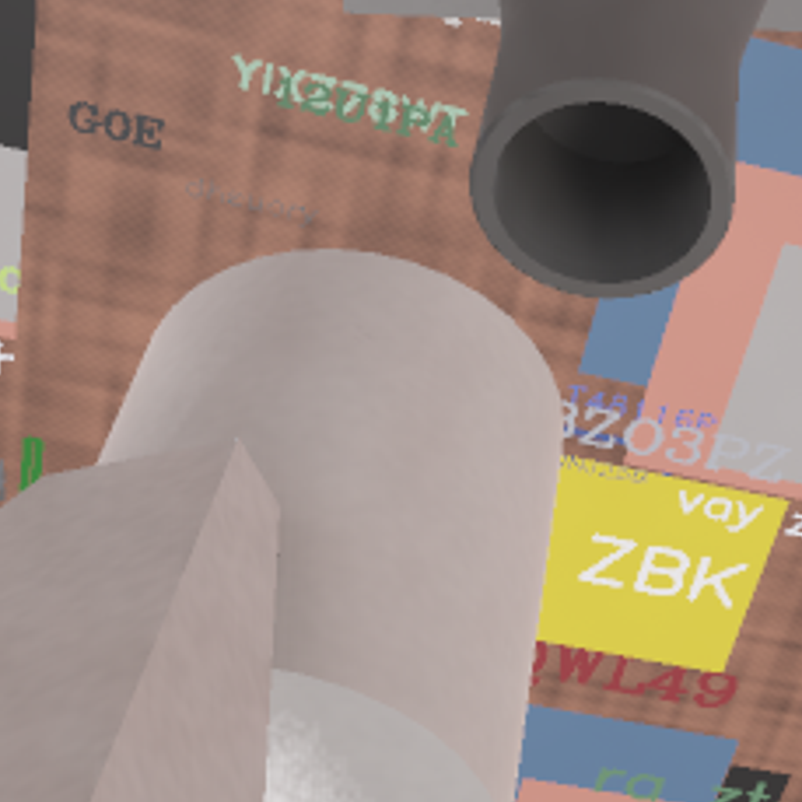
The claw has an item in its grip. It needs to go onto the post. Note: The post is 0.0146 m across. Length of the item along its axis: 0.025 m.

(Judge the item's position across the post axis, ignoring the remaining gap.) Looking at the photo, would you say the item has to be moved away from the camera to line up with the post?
No

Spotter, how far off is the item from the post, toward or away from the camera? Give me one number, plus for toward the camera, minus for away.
-5.3 mm

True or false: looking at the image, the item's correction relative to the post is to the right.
True

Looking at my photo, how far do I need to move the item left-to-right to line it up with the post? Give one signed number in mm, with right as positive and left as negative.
+10.0 mm
